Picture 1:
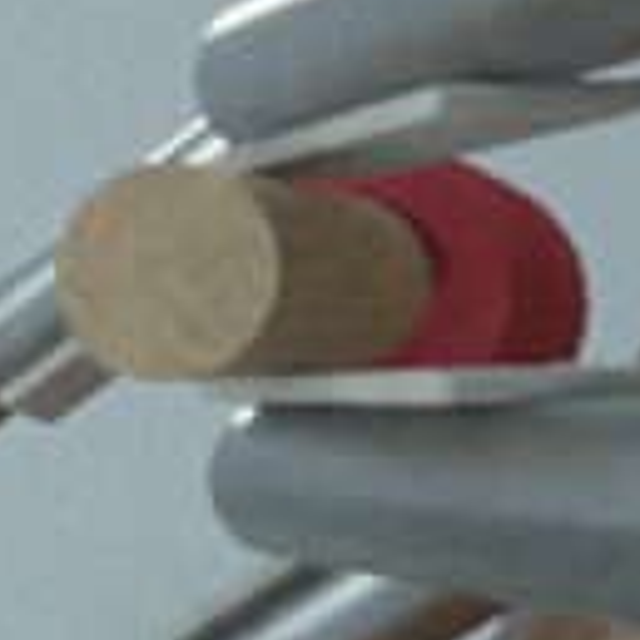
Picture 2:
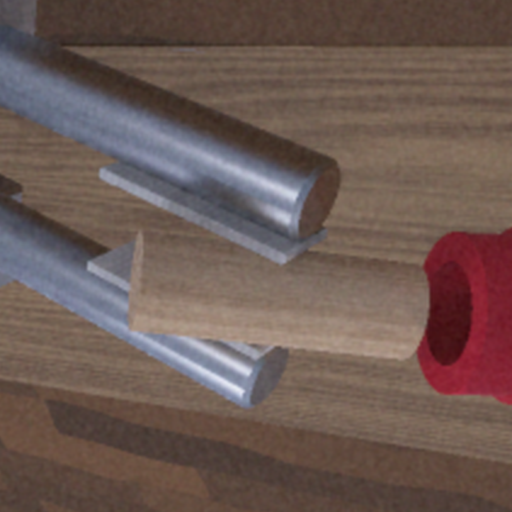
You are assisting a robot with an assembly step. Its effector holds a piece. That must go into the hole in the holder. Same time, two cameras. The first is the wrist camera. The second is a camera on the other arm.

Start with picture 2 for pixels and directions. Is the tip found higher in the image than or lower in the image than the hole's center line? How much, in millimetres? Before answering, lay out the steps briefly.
Tip at [407, 311], hole at [447, 313]
Gap along the axis ≈ 6.8 mm
Pushed straight in, it lands at [446, 312]
Its miss has a component of 1.2 px toward the top of the picture
Scale that way ≈ 6.05 px/mm
Offset = 1.2 / 6.05 = 0.2 mm
Answer: higher, 0.2 mm

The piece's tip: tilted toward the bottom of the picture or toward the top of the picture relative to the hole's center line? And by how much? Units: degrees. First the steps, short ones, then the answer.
Tip at [407, 311]
30 mm back along its center line: [231, 291]
If it were straight, that would be at [230, 307]
The difference has a component of 15.4 px toward the top of the picture
At about 6.28 px/mm, that's 15.4 / 6.28 = 2.5 mm
Its rear end leans asin(2.5 / 30) = 5° that way, so its tip points toward the bottom of the picture
Answer: down, 5°

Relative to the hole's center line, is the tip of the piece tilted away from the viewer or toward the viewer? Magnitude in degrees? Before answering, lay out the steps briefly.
If it were straight, the piece would be seen about 67° from end-on
It's seen about 67° from end-on
Its rear end leans 67 - 67 = 0°
Answer: 0°
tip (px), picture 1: [333, 284]
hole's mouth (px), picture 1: [351, 291]
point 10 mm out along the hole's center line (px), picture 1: [317, 282]
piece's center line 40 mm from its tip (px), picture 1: [187, 274]
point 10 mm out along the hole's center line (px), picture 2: [390, 312]
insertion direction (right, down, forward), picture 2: [0.99, 0.01, 0.15]
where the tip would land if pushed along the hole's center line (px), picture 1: [355, 291]

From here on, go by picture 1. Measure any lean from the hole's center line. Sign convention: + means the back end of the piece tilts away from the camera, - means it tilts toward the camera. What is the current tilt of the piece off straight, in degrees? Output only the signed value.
-4
